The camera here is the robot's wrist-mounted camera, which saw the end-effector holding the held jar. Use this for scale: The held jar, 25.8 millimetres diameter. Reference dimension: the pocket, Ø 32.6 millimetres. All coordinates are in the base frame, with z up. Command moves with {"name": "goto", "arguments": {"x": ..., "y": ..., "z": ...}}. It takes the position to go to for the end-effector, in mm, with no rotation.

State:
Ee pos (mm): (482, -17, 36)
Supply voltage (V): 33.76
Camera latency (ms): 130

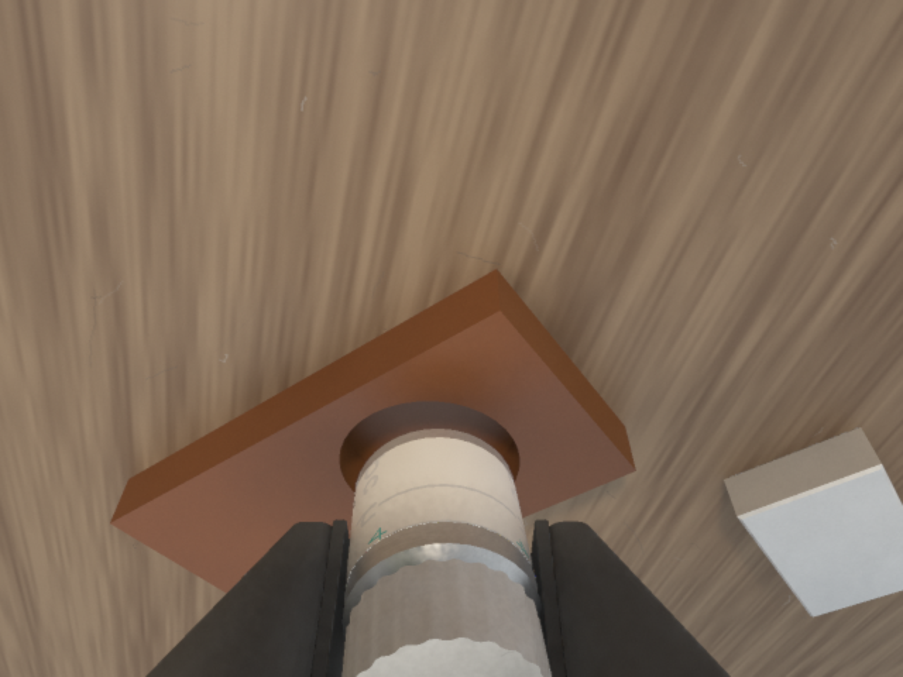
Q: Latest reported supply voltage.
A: 33.76 V

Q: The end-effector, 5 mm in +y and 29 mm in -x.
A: {"name": "goto", "arguments": {"x": 453, "y": -12, "z": 36}}
